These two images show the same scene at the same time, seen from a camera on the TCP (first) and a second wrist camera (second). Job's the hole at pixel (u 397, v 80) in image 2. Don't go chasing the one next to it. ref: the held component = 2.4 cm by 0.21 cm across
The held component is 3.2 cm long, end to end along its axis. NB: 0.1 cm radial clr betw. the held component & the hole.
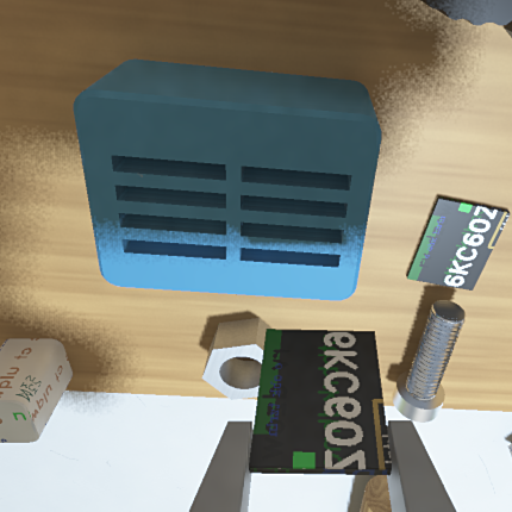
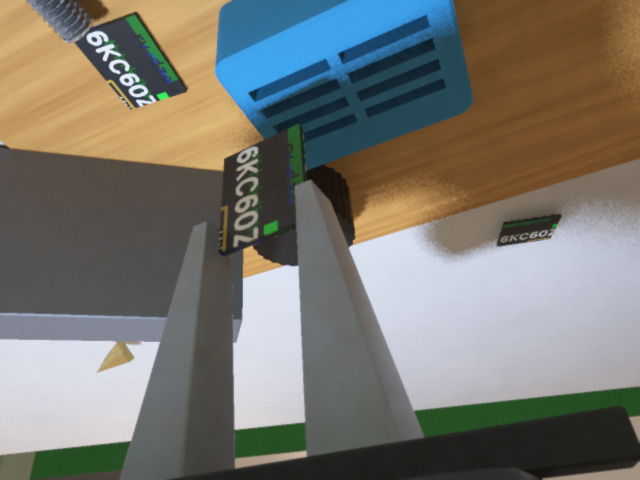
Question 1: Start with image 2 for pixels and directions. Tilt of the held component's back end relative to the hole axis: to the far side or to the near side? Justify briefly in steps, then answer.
Leading end at [262, 143]
30 mm back along its center line: [262, 232]
If it were straight, that would be at [264, 235]
The difference has a component of 3.1 px to the near side
At about 2.54 px/mm, that's 3.1 / 2.54 = 1.2 mm
Its back end leans asin(1.2 / 30) = 2° that way, so its leading end points to the far side
Answer: Near side
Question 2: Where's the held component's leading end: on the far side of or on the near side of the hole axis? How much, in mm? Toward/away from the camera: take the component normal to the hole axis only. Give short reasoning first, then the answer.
Image 2: leading end at [262, 143], hole at [397, 80]
Image 1: leading end at [320, 332], hole at [171, 197]
Let g be the gap along the axis, d the offset away from image 2's camera, and s the offset to the right in image 2
s ≈ -40.9 mm
In image 2 it looks 4.2 mm out along the axis: 0.64 g + 0.75 d + 0.16 s = 4.2
In image 1 it looks 12.4 mm out along the axis: 0.53 g - 0.84 d + 0.15 s = 12.4
Solving: g = 24.5 mm, d = -6.6 mm
Answer: Near side, 6.6 mm
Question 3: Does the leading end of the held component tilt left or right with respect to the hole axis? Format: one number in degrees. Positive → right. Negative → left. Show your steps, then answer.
Leading end at [262, 143]
30 mm back along its center line: [262, 232]
If it were straight, that would be at [264, 235]
The difference has a component of 0.1 px left
At about 4.21 px/mm, that's 0.1 / 4.21 = 0.0 mm
Its back end leans asin(0.0 / 30) = 0° that way
Answer: 0
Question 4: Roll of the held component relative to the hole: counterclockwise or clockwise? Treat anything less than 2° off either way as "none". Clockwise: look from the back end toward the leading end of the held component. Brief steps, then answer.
Across its leading end, its midline runs from [226, 160] to [301, 125]
Matched to the hole, that would run from [224, 158] to [302, 127]
So it's rolled about 4° counterclockwise
Answer: Counterclockwise
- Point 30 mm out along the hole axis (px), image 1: [132, 271]
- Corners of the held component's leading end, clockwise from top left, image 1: [266, 328], [374, 330], [373, 337], [266, 334]
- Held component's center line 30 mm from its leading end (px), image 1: [320, 460]
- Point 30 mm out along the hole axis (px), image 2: [416, 152]
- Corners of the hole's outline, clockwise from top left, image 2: [355, 92], [438, 58], [441, 69], [360, 101]
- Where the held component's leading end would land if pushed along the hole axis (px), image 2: [261, 84]
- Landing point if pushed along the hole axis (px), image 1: [319, 267]
